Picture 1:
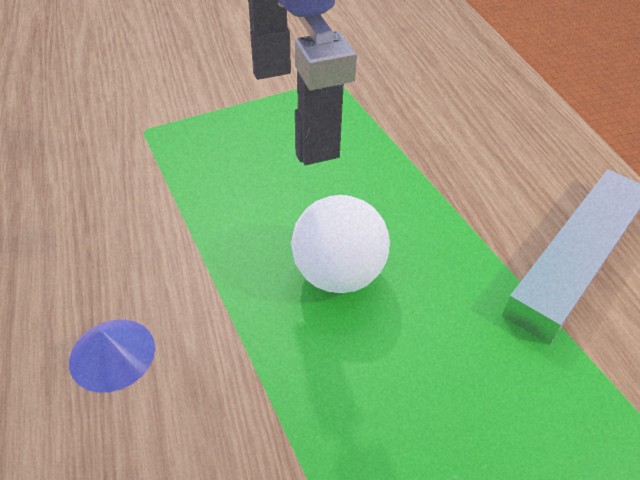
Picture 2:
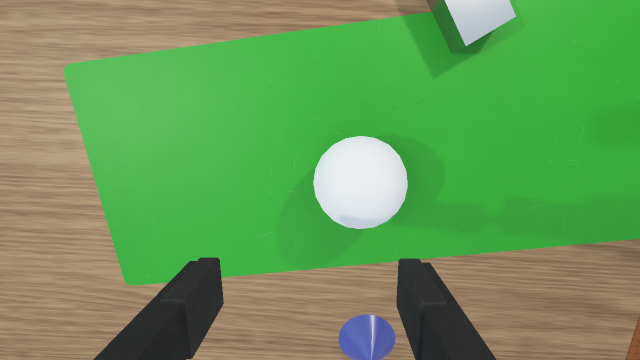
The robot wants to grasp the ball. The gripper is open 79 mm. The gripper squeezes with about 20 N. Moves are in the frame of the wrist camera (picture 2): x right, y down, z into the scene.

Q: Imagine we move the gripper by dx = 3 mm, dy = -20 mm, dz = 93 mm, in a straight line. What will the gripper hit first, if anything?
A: The ball

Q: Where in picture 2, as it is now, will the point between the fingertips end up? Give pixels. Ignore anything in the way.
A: [317, 213]

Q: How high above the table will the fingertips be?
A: 40 mm
